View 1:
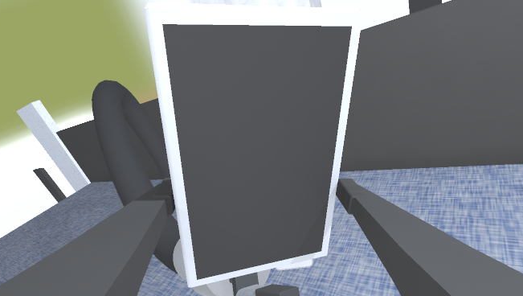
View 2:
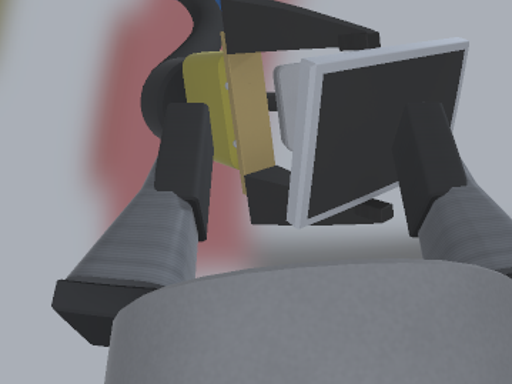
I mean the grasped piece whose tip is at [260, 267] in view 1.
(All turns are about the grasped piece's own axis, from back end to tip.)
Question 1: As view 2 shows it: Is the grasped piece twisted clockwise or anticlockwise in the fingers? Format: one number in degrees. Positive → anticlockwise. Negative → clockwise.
-16
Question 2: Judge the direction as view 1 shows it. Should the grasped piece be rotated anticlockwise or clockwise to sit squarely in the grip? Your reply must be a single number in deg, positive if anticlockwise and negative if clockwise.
-16
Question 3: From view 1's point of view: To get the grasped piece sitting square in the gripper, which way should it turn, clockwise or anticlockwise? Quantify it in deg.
16° clockwise
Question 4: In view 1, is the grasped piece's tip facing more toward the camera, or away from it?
Away
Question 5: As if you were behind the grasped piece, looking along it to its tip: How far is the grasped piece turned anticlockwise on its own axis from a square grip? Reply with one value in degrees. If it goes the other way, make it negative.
16
